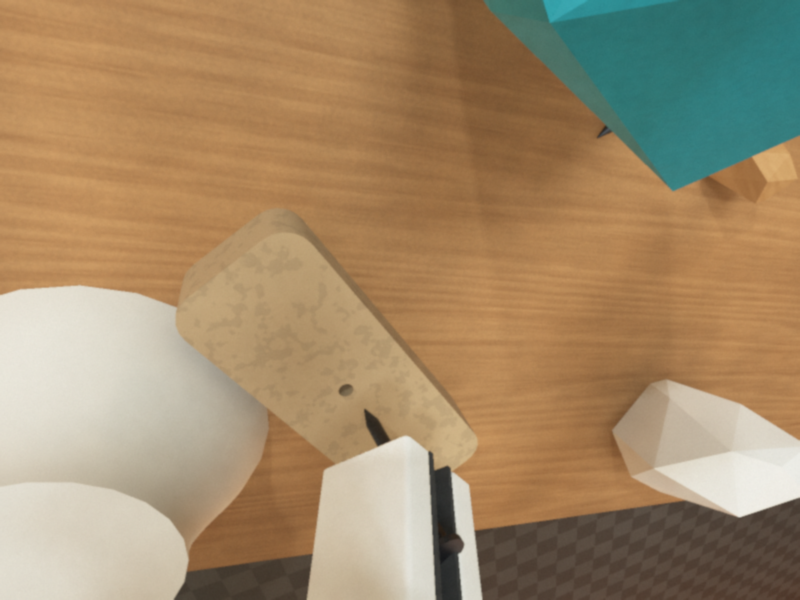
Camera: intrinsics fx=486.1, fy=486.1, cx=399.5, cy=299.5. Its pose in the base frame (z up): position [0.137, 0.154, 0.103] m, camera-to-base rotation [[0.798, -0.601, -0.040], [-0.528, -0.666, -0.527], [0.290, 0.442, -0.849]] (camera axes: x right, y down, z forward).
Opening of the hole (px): (346, 390)
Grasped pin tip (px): (364, 409)
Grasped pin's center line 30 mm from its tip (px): (434, 531)
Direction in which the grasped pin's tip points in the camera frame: [-0.43, -0.48, 0.77]
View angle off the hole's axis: 38.7°
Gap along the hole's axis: 9.4 mm
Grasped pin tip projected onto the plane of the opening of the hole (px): (355, 382)
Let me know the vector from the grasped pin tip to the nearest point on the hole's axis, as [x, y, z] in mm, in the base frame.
[-2.7, -0.2, 0.0]
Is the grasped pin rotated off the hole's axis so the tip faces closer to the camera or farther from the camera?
Closer
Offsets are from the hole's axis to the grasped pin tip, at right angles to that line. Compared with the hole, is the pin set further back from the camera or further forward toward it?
Further forward
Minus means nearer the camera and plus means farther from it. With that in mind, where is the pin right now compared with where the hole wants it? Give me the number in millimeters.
-1.1 mm
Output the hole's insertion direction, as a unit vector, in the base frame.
[0.00, 0.00, -1.00]
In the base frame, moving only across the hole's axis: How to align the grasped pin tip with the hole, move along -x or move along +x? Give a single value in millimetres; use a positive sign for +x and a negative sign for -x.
-2.7
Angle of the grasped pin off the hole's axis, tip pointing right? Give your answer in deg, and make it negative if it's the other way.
-7.3
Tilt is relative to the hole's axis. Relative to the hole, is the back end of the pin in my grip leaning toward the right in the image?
Yes
